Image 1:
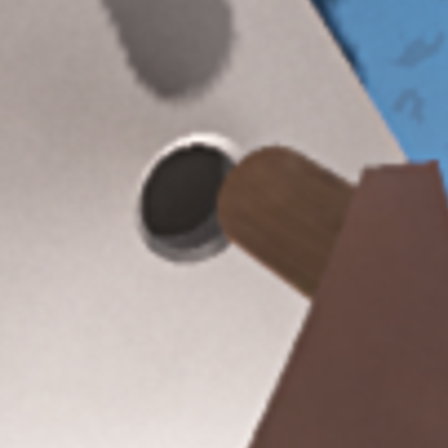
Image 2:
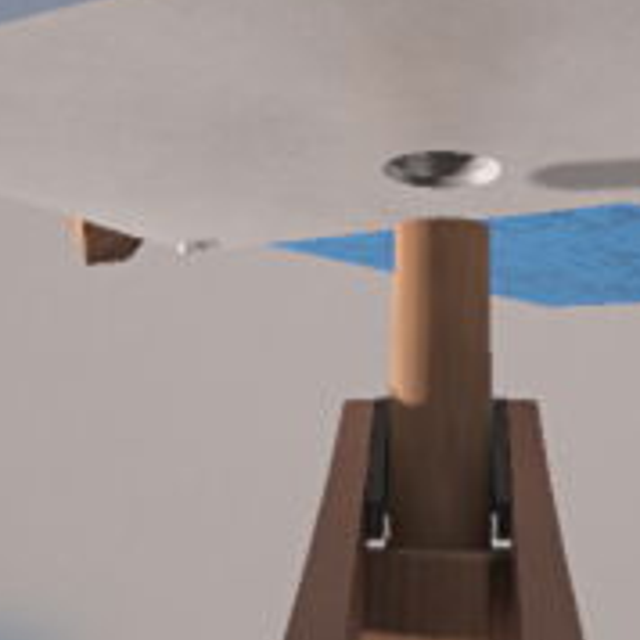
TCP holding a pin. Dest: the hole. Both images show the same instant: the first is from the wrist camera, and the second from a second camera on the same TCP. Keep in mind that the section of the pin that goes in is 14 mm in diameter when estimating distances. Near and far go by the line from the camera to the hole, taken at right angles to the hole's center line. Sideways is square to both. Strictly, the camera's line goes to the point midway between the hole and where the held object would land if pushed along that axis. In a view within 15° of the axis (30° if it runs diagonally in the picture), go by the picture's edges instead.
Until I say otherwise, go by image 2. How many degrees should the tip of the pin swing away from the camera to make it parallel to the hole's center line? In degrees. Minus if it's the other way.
-1.1

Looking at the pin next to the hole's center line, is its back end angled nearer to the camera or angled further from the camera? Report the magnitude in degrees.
Nearer, 1.1 degrees

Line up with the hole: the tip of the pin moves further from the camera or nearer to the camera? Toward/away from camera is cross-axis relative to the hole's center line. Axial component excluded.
Nearer

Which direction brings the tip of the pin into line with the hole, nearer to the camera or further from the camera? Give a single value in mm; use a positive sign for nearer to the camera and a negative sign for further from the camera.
6.1
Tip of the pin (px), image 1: (268, 199)
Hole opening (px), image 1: (197, 200)
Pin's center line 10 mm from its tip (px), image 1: (311, 228)
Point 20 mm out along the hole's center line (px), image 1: (282, 258)
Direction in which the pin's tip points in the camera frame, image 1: [-0.60, -0.40, 0.69]
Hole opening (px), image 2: (441, 170)
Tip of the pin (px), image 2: (443, 230)
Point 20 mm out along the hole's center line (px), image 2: (440, 310)
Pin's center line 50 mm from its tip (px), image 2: (438, 613)
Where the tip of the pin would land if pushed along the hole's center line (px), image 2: (443, 183)
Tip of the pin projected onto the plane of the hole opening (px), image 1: (239, 181)
